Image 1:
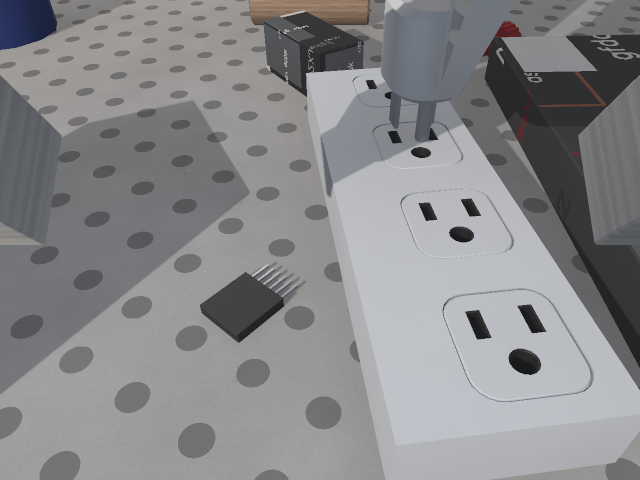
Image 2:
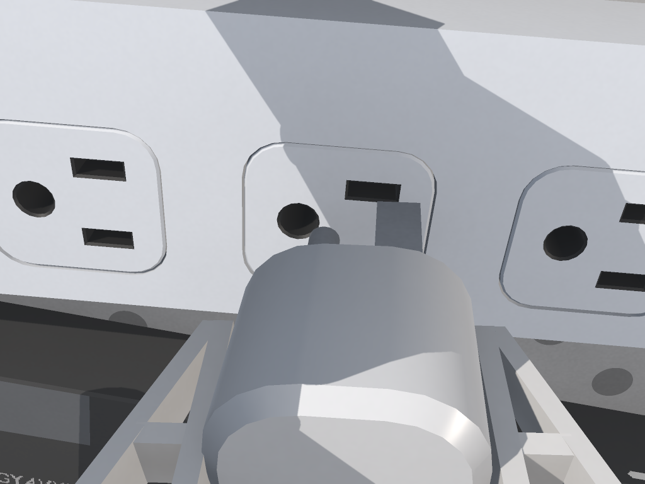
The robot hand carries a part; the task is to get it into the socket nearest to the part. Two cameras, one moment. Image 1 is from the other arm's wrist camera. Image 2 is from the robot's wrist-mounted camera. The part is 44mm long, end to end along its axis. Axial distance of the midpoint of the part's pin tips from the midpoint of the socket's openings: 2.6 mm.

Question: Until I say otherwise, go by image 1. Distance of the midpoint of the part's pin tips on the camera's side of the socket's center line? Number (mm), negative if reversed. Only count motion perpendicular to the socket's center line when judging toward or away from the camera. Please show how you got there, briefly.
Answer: Image 1: tip at (415, 130), socket at (416, 143)
Image 2: tip at (362, 239), socket at (335, 224)
Let g be the gap along the axis, d the offset away from image 1's camera, and s the offset to the right in image 1
s ≈ -0.8 mm
In image 1 it looks 4.4 mm out along the axis: 0.86 g + 0.51 d = 4.4
In image 2 it looks 4.3 mm across the axis (right is positive): 0.95 d - 0.32 s = 4.3
Solving: g = 2.6 mm, d = 4.3 mm
Final answer: -4.3
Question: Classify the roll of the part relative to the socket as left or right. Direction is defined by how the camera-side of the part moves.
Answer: Right
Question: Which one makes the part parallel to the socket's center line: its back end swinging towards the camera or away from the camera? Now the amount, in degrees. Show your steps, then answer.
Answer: If it were straight, the part would be seen about 60° from end-on
It's seen about 58° from end-on
Its back end leans 60 - 58 = 2° towards the camera, so its tip points away from the camera
Final answer: Away, 2 degrees
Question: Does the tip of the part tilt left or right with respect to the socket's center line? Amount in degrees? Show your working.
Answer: Tip at (415, 130)
30 mm back along its center line: (426, 44)
If it were straight, that would be at (425, 43)
The difference has a component of 1.0 px right
At about 3.33 px/mm, that's 1.0 / 3.33 = 0.3 mm
Its back end leans asin(0.3 / 30) = 1° that way, so its tip points left
Final answer: Left, 1 degree
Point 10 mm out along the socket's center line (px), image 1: (419, 116)
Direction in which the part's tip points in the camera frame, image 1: [0.02, 0.72, 0.69]
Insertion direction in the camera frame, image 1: [0.02, 0.75, 0.67]
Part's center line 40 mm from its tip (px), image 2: (345, 451)
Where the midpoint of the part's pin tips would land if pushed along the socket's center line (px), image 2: (362, 230)
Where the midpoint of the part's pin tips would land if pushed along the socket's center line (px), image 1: (415, 136)
